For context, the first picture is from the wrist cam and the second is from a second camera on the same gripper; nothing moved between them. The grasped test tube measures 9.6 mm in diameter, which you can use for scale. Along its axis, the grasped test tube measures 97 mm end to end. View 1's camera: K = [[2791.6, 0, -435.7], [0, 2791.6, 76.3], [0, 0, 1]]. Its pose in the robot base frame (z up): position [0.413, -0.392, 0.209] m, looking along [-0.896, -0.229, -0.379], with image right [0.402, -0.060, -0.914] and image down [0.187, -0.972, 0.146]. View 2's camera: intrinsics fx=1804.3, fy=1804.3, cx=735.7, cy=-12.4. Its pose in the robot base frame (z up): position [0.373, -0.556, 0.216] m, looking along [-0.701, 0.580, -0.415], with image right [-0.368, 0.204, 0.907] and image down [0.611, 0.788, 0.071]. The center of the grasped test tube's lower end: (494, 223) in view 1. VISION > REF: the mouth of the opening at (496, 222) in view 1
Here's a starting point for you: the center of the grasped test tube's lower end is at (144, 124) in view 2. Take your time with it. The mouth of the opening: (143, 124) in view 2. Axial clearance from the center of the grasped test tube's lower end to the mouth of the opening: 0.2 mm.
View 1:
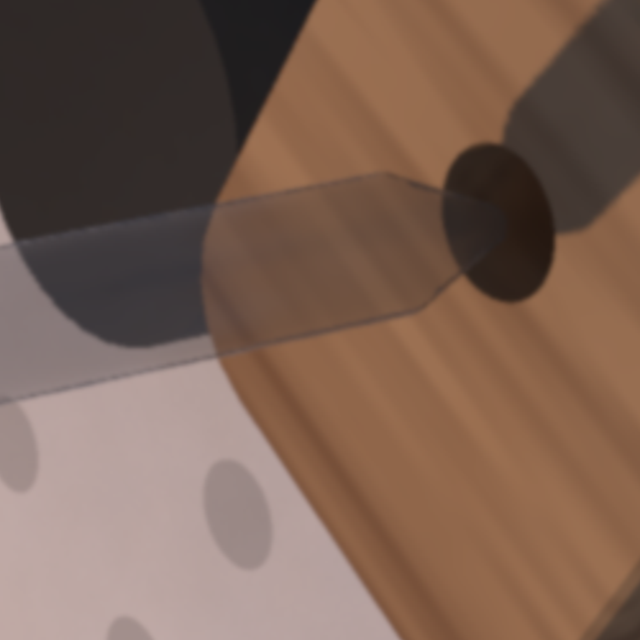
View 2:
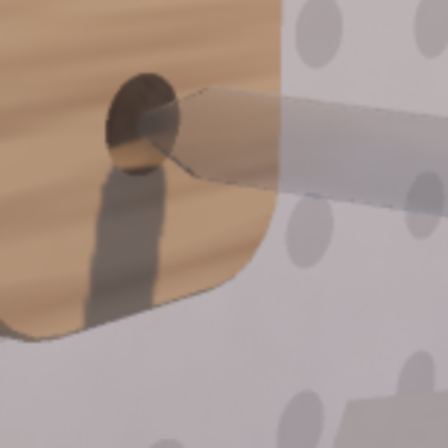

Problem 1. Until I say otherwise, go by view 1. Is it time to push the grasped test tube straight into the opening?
Yes. It's lined up and straight, so push it straight in.
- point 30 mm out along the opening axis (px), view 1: (122, 301)
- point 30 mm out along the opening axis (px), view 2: (379, 155)
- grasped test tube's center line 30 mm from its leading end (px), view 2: (380, 157)
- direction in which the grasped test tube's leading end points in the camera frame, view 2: [-0.91, -0.08, 0.41]
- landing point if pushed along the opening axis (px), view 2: (143, 124)
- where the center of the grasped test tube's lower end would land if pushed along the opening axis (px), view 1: (496, 222)
